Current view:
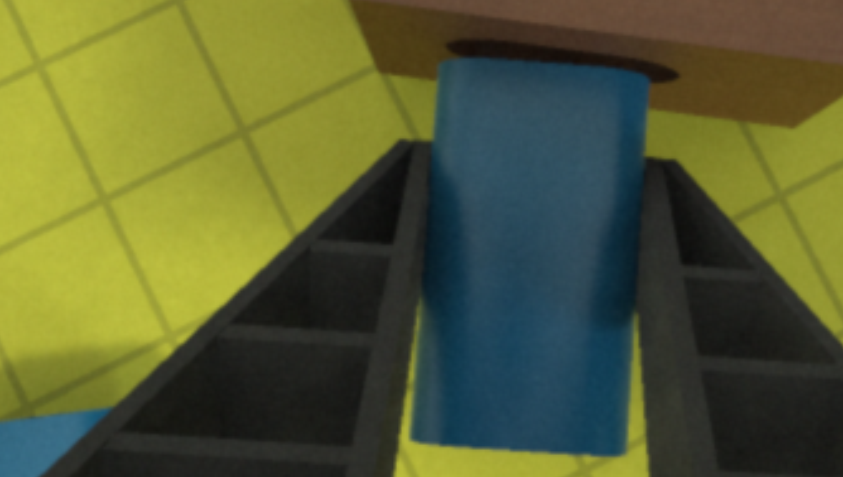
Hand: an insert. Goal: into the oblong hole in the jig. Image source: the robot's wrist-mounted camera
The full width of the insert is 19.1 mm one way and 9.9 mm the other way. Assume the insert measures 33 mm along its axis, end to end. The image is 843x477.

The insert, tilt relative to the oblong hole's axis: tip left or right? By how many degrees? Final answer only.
left, 3°
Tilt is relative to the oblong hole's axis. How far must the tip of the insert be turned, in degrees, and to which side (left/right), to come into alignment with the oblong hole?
3 degrees, right
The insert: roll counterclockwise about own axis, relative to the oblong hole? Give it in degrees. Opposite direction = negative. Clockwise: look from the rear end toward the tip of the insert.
0
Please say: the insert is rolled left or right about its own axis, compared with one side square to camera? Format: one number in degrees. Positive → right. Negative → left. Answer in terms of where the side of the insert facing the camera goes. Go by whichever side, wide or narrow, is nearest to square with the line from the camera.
2
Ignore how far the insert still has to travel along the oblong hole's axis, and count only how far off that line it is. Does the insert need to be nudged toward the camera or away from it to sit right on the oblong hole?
Toward it
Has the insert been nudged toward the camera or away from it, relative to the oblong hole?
Away from it
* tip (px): x=544, y=73
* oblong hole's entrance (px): x=562, y=62
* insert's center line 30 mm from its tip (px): x=520, y=410
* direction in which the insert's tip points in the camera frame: [0.07, -0.99, 0.13]
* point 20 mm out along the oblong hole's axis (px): x=533, y=287
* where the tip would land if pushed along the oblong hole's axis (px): x=545, y=66
